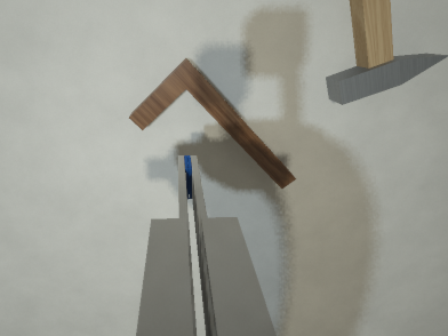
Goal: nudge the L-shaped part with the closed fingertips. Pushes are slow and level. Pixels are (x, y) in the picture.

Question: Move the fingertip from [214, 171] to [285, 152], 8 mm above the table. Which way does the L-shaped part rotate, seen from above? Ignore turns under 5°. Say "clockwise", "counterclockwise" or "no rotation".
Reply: counterclockwise

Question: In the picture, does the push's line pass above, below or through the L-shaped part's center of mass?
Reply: Below it

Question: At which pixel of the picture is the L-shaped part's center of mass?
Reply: [217, 121]

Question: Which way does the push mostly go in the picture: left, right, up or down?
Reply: right
